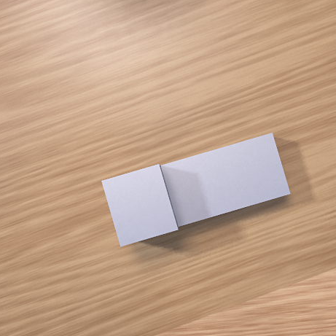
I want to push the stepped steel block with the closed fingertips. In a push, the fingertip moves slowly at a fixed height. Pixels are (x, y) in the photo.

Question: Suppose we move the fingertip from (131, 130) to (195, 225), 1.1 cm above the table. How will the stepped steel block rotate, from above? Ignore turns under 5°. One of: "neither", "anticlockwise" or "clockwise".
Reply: anticlockwise
